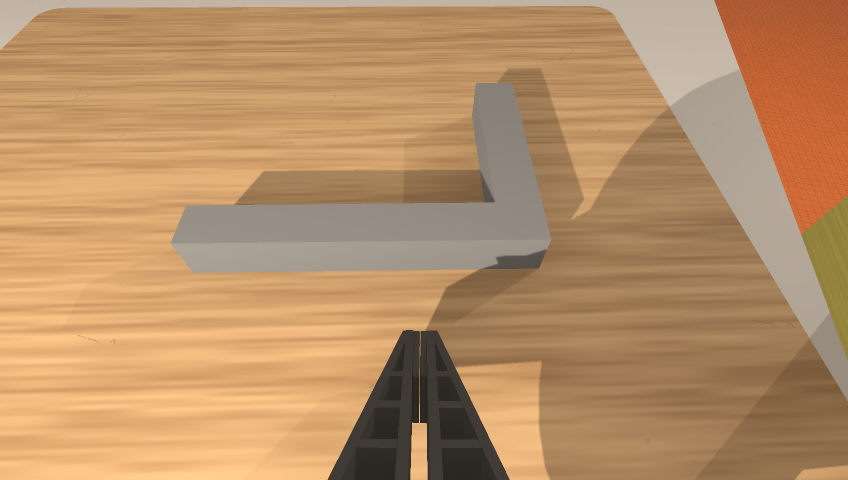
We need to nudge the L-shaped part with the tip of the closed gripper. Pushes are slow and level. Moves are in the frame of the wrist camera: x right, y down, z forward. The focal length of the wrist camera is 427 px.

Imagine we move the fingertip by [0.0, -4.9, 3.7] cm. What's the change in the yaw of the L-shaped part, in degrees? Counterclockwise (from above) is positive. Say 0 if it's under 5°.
0

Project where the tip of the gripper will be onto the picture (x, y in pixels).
[420, 215]

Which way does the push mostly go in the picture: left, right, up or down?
up

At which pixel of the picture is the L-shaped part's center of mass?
[421, 202]

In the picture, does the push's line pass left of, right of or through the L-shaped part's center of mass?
Through it
